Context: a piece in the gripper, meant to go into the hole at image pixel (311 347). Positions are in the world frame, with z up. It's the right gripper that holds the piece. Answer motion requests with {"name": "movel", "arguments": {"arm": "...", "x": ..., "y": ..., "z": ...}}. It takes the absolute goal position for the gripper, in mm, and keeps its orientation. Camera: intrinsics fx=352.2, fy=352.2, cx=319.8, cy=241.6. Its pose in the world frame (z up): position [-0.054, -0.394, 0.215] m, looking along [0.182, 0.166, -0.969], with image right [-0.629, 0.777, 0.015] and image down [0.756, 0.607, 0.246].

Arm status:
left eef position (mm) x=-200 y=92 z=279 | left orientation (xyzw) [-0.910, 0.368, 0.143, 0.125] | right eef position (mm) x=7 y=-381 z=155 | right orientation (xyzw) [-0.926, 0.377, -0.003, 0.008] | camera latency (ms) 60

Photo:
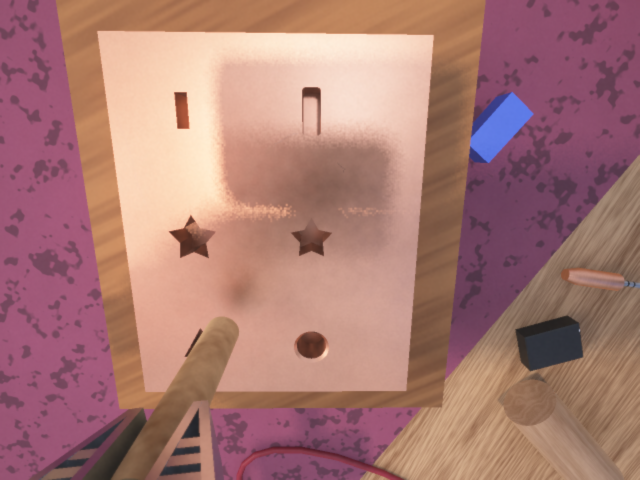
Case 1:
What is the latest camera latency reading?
60 ms

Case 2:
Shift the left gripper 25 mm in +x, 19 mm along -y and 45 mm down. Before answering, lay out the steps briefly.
Now at x=-200 y=92 z=279
Move by x=25 y=-19 z=-45
x: -200 + 25 = -175
y: 92 - 19 = 73
z: 279 - 45 = 234
Answer: {"name": "movel", "arguments": {"arm": "left", "x": -175, "y": 73, "z": 234}}
